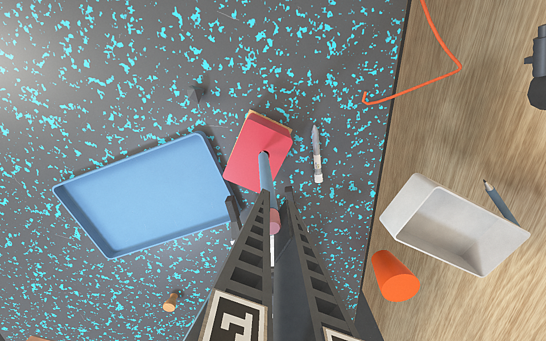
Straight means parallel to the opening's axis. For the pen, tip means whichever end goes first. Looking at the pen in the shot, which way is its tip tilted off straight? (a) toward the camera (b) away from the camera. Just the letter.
a
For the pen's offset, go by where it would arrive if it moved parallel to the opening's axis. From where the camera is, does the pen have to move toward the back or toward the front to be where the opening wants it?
back
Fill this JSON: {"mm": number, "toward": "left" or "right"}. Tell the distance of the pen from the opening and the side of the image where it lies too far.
{"mm": 2.5, "toward": "left"}
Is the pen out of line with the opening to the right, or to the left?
left
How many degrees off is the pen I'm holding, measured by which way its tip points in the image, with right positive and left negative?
-4°
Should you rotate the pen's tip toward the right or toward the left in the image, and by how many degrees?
Toward the right, 4°
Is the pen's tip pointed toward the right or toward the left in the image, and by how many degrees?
Toward the left, 4°
